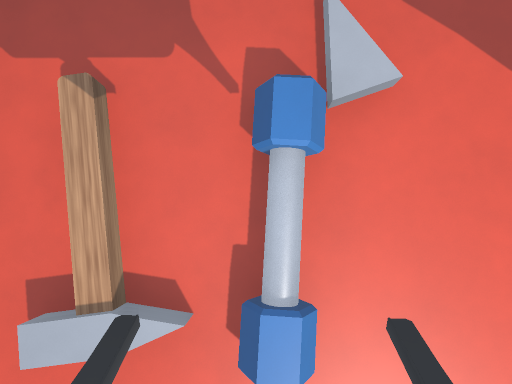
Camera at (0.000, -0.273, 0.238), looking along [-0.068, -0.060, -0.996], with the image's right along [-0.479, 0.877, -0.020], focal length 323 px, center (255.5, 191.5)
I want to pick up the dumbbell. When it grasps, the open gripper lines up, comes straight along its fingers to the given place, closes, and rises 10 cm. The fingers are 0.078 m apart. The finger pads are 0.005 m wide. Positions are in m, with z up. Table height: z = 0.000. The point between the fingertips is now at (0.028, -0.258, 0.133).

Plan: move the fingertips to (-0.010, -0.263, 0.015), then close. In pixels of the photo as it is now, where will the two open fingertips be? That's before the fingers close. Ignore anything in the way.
(225, 213) and (338, 214)

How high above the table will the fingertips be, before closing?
0.015 m

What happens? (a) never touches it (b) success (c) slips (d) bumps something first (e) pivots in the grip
b
